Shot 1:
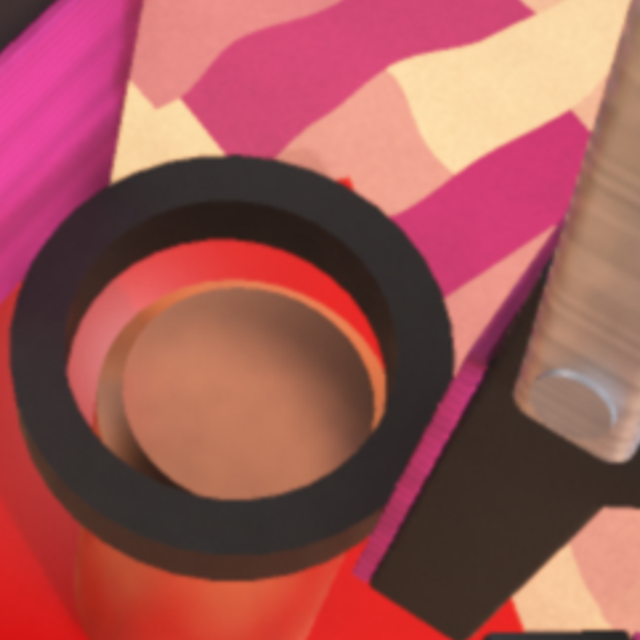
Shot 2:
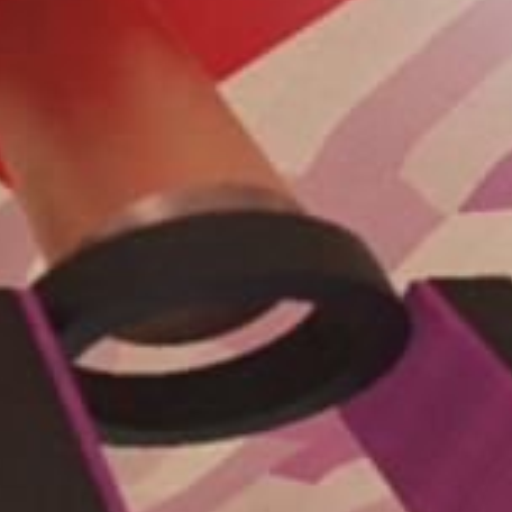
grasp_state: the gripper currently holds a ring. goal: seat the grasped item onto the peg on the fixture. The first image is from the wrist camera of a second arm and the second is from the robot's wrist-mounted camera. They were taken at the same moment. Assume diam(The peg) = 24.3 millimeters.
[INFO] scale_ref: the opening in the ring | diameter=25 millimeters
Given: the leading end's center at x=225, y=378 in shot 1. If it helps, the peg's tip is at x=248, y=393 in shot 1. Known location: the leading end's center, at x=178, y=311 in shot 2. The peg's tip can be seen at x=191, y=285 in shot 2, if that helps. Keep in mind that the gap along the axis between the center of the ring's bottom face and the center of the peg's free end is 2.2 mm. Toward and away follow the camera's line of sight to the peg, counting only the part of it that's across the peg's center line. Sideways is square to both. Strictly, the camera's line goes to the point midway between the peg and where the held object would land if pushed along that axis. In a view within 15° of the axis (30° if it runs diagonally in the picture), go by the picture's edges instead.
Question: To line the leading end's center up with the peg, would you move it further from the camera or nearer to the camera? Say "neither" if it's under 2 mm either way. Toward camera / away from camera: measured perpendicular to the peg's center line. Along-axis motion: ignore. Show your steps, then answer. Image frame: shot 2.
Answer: Shot 2: leading end at x=178, y=311, peg at x=191, y=285
Shot 1: leading end at x=225, y=378, peg at x=248, y=393
Let g be the gap along the axis, d the offset away from shot 2's camera, and s the offset to the right in shot 2
s ≈ -2.2 mm
In shot 2 it looks 1.8 mm out along the axis: 0.82 g + 0.57 d + 0.01 s = 1.8
In shot 1 it looks 0.6 mm out along the axis: 0.51 g - 0.84 d + 0.21 s = 0.6
Solving: g = 2.2 mm, d = 0.1 mm
=> neither
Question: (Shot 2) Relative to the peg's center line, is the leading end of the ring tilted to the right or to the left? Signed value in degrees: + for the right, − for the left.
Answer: 4
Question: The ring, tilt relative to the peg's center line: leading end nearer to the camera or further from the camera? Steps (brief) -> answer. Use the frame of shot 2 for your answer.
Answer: If it were straight, the ring would be seen about 56° from end-on
It's seen about 62° from end-on
Its back end leans 62 - 56 = 6° further from the camera, so its leading end points nearer to the camera
=> Nearer
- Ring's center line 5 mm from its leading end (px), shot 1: x=228, y=351
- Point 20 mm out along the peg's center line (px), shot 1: x=288, y=253
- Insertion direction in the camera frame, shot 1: [-0.02, 0.53, 0.85]
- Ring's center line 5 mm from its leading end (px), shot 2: x=198, y=357
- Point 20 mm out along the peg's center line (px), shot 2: x=295, y=473
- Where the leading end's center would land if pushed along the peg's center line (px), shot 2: x=169, y=293
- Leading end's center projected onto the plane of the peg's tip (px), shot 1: x=221, y=392
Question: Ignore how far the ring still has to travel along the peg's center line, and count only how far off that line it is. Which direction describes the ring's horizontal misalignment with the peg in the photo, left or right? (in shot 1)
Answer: Left
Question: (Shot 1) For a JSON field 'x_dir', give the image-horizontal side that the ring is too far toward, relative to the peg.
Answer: left
